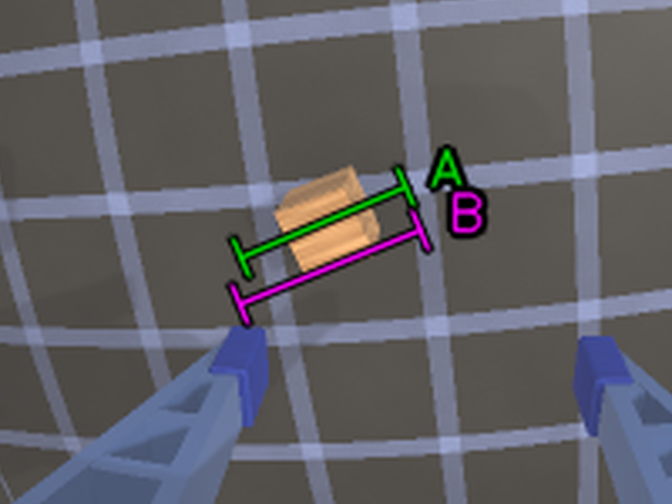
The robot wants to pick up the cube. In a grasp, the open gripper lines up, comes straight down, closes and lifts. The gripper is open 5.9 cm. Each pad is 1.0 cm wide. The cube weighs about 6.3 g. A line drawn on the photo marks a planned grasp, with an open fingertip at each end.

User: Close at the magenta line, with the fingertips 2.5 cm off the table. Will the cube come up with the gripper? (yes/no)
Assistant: no
